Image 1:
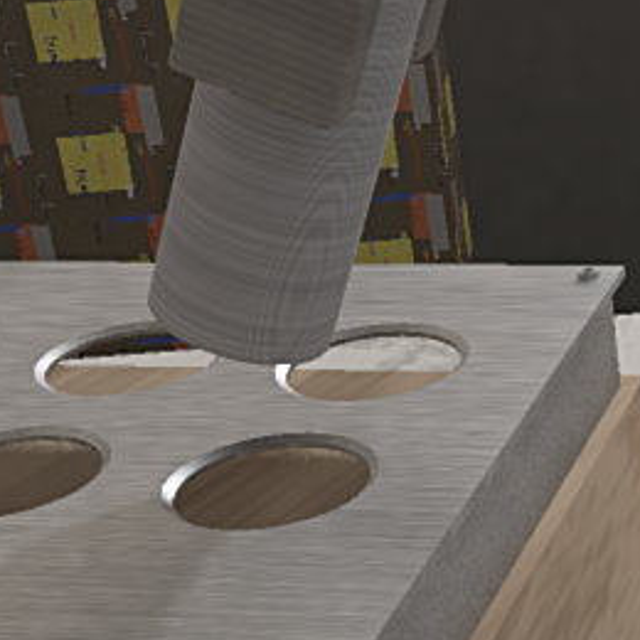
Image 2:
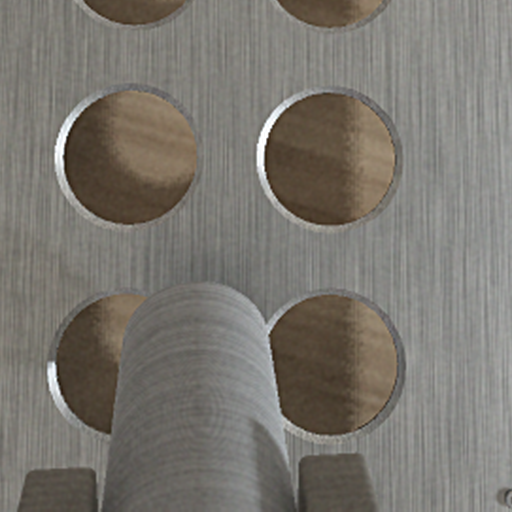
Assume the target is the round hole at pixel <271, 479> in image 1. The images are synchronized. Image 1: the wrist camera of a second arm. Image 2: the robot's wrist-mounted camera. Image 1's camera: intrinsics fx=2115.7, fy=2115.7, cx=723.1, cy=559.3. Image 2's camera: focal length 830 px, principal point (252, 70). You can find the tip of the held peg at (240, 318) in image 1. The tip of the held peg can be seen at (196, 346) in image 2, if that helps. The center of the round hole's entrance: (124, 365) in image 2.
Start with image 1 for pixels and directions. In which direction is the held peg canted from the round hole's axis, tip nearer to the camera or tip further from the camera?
Further
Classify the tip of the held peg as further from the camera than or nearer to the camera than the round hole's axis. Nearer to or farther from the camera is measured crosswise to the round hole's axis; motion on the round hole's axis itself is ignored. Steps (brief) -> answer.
Image 1: tip at (240, 318), round hole at (271, 479)
Image 2: tip at (196, 346), round hole at (124, 365)
Let g be the gap along the axis, d the offset away from image 1's camera, and s the offset to the right in image 1
s ≈ 0.2 mm
In image 1 it looks 25.8 mm out along the axis: 0.91 g + 0.42 d = 25.8
In image 2 it looks -9.4 mm out along the axis: 0.25 g - 0.78 d + 0.57 s = -9.4
Solving: g = 19.8 mm, d = 18.5 mm
Final answer: Further
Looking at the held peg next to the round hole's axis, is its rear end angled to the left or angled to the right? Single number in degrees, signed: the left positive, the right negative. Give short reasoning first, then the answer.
Tip at (240, 318)
30 mm back along its center line: (283, 145)
If it were straight, that would be at (204, 133)
The difference has a component of 75.0 px to the right
At about 6.74 px/mm, that's 75.0 / 6.74 = 11.1 mm
Its rear end leans asin(11.1 / 30) = 22° that way, so its tip points to the left
Final answer: -22
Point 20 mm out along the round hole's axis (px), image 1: (247, 360)
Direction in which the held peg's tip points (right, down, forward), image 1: [-0.33, 0.81, 0.48]
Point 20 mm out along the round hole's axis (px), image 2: (111, 389)
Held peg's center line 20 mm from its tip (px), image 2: (197, 414)
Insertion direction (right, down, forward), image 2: [-0.03, 0.12, 0.99]
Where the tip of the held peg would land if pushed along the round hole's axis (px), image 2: (199, 327)
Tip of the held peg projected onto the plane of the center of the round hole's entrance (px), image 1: (263, 432)
